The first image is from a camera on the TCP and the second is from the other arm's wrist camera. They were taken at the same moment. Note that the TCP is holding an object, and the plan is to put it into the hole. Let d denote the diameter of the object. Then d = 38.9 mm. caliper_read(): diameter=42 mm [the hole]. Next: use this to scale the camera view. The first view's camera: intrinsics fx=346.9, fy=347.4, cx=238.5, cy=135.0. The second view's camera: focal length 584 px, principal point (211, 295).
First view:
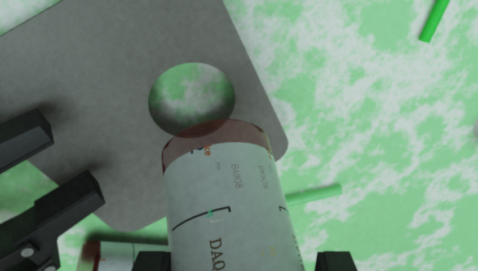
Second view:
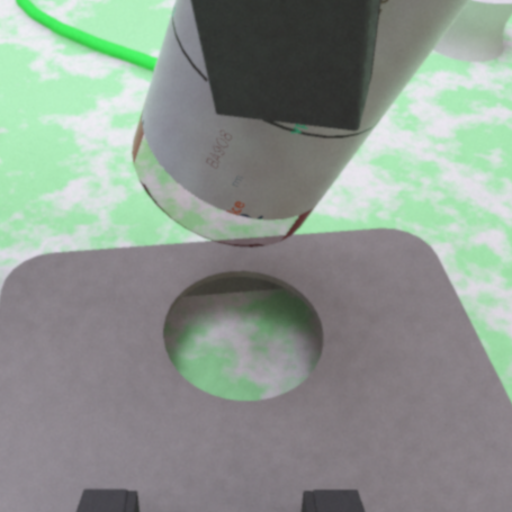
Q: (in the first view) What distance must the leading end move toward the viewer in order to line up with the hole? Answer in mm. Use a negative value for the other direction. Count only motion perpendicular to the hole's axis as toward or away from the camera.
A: -7.5
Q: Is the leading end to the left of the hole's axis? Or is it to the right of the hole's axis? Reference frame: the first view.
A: right
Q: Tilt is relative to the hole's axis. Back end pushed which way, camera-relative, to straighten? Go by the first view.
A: Toward the camera.
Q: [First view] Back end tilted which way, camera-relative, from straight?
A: Away from the camera.
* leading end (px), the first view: (215, 147)
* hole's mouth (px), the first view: (192, 103)
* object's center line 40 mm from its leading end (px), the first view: (235, 258)
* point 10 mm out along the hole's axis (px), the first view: (195, 114)
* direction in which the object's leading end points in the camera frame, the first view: [-0.19, -0.82, 0.53]
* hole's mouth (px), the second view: (243, 330)
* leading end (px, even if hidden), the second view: (221, 175)
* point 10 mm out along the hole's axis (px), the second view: (245, 306)
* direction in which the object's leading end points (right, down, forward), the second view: [-0.33, 0.51, 0.80]
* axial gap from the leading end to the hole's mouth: 46.1 mm
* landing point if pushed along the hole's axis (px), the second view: (217, 312)
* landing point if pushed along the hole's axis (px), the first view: (198, 87)
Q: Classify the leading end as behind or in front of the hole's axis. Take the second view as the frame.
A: behind
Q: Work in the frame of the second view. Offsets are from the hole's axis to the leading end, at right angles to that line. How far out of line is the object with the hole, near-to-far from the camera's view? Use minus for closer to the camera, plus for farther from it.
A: +5.2 mm
